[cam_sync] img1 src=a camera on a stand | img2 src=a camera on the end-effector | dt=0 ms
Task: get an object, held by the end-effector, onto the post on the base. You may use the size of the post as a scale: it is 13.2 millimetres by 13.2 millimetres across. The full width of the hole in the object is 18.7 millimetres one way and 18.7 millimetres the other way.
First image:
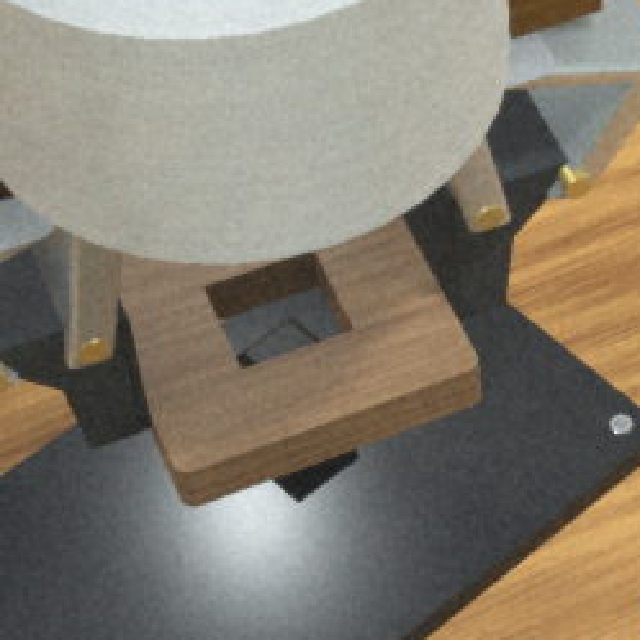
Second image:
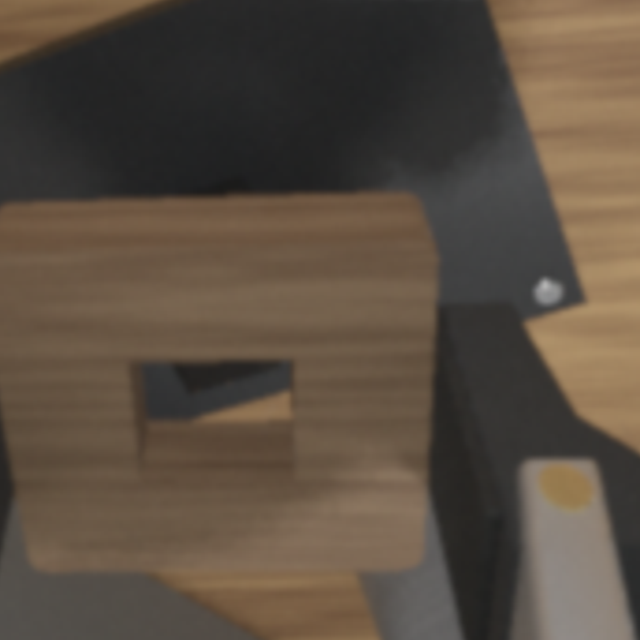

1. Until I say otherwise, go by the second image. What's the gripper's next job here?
Turn the object 20° counterclockwise, as seen from its rear end. Then slide it straight on.
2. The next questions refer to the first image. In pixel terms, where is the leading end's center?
[284, 345]
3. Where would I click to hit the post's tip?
[285, 352]
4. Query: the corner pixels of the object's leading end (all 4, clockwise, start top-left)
[88, 289], [373, 193], [485, 402], [186, 512]
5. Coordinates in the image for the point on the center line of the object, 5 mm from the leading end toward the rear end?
[281, 325]
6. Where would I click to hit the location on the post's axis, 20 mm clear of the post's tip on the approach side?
[271, 272]
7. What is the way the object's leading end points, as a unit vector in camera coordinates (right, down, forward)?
[-0.03, 0.68, 0.74]
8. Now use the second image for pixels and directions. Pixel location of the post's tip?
[214, 355]
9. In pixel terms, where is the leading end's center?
[215, 364]
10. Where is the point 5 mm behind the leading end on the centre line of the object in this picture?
[214, 395]
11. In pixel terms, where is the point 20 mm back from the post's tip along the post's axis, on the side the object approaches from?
[211, 491]
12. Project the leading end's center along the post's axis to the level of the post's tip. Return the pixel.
[215, 354]
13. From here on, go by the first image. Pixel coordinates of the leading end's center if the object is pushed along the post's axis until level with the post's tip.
[285, 351]
